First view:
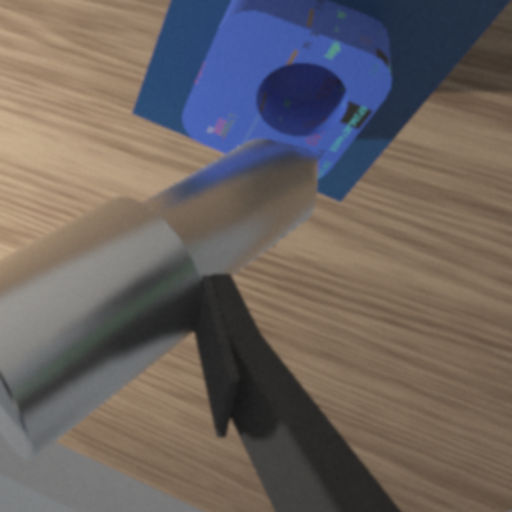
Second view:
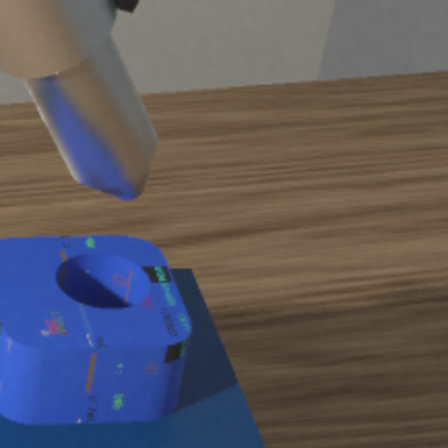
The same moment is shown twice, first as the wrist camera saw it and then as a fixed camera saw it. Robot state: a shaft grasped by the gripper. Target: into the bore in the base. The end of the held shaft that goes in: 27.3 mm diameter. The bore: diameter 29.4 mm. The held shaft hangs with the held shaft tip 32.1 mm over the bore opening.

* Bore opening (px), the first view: [300, 101]
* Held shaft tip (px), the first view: [305, 161]
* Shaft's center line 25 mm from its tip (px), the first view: [252, 196]
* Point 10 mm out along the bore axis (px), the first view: [297, 117]
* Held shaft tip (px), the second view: [131, 190]
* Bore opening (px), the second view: [103, 280]
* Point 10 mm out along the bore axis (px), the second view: [107, 253]
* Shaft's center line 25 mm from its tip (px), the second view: [102, 131]
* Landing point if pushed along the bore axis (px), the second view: [116, 279]
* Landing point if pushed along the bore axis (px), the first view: [313, 104]
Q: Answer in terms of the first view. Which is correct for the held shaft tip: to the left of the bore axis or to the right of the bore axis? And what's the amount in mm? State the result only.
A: 4 mm right
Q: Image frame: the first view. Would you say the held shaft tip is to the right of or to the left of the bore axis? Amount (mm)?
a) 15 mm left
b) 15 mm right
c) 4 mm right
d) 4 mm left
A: c
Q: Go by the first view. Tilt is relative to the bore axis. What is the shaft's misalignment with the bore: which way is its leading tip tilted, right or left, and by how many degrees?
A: Right, 29 degrees
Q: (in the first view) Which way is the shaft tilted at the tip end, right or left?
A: Right
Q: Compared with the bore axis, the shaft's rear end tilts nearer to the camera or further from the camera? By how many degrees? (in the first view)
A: 6° nearer
